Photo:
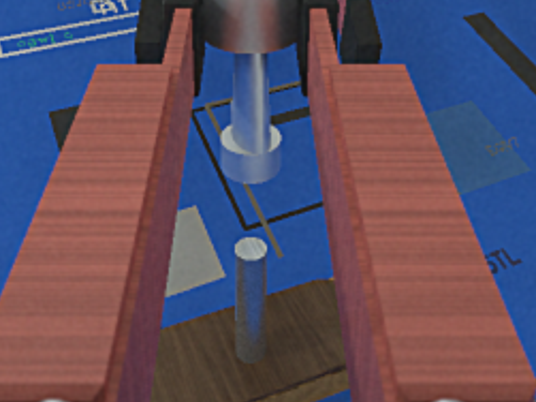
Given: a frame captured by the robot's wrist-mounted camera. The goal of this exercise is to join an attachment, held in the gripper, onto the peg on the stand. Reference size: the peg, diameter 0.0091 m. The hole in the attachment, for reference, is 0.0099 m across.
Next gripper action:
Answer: It's lined up and straight, so slide it straight on.

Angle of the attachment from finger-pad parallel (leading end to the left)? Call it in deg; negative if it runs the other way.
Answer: 0

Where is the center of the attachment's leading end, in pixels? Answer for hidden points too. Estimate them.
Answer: (250, 165)

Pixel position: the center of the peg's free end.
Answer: (250, 248)

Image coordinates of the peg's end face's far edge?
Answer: (250, 237)

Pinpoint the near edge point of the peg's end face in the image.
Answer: (250, 260)

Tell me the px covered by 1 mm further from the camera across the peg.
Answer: 2.5

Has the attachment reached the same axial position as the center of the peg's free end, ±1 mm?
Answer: No

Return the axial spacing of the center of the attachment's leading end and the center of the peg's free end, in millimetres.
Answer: 28.1 mm

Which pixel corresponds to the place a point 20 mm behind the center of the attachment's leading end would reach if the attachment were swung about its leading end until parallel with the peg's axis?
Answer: (250, 101)

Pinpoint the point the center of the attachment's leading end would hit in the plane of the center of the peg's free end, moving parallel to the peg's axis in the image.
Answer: (250, 248)
